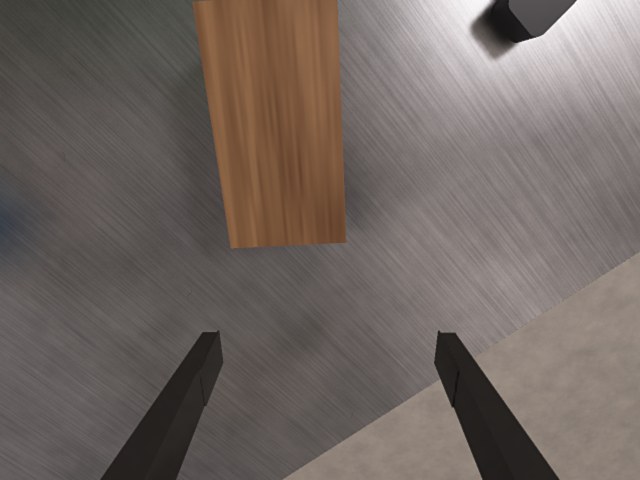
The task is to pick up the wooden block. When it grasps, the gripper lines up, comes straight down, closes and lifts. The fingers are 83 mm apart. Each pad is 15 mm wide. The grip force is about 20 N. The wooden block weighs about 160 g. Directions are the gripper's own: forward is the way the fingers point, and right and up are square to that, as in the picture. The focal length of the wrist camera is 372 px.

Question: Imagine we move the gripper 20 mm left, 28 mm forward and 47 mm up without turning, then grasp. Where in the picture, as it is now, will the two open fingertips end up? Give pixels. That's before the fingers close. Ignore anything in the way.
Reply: [179, 211] and [379, 210]

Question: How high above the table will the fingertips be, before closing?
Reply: 58 mm

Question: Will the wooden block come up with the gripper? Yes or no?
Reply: Yes

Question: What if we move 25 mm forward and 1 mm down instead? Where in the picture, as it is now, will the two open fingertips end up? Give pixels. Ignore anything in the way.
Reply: [236, 313] and [420, 313]

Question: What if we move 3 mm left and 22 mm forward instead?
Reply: [227, 315] and [414, 315]
